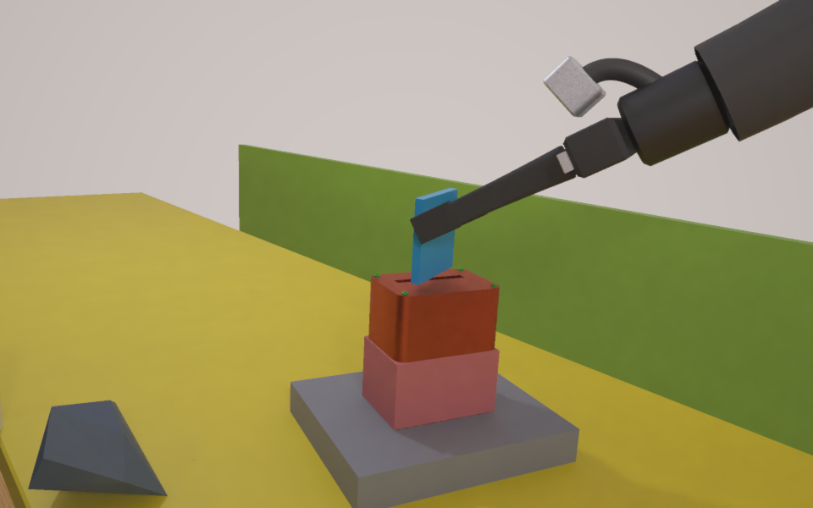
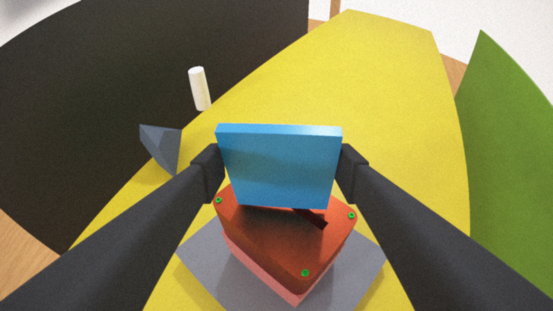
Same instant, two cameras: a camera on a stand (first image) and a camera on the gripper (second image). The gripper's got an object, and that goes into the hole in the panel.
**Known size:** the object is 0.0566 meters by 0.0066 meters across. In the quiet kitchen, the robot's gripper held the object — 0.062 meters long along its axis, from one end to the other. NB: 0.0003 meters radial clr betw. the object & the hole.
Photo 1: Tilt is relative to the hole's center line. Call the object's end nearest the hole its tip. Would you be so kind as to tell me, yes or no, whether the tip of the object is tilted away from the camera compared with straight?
Yes
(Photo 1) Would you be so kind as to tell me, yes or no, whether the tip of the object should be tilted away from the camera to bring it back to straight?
No
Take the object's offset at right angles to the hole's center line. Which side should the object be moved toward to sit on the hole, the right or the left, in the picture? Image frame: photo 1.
left
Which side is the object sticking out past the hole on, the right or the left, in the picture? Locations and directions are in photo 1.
right
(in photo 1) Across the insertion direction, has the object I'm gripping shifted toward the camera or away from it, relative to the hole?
It has shifted toward the camera.
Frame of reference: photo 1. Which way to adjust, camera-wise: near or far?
Far.
